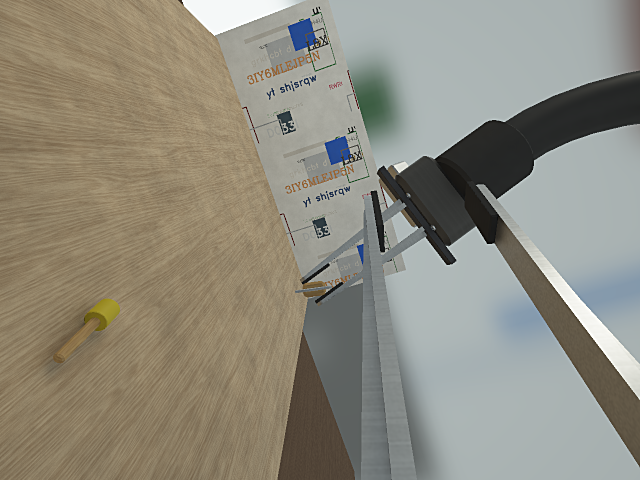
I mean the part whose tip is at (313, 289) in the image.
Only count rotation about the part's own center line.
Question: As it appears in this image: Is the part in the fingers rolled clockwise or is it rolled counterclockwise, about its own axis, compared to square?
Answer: Clockwise

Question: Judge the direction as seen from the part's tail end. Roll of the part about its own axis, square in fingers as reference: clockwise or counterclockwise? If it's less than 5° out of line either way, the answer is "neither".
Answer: Counterclockwise
